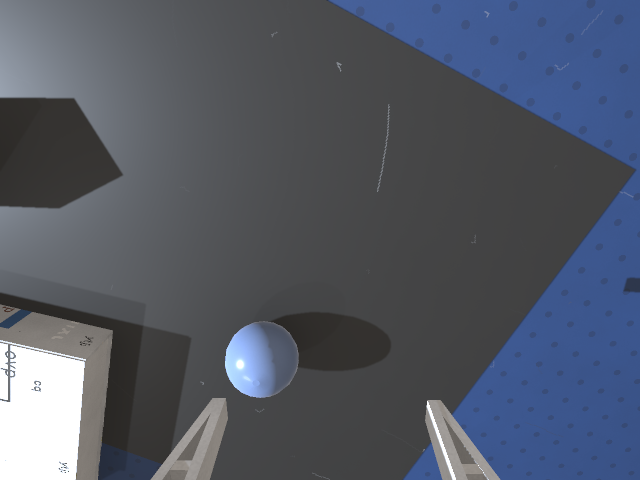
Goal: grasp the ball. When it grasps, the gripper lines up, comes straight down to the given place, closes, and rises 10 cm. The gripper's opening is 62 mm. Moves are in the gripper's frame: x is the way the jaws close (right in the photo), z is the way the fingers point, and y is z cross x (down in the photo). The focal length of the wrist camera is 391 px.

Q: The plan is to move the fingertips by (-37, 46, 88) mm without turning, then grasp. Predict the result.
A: It's held firmly, and lifts cleanly.

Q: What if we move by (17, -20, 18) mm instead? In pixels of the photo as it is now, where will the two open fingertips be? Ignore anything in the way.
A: (283, 321) and (468, 323)

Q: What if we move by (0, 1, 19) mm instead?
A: (239, 371) and (413, 373)

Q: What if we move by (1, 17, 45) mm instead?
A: (256, 364) and (399, 365)

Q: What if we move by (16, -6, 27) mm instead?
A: (285, 342) and (453, 343)

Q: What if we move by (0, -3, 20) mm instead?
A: (239, 362) and (413, 363)

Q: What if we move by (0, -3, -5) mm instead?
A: (221, 413) and (431, 416)

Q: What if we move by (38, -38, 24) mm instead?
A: (348, 265) and (533, 266)
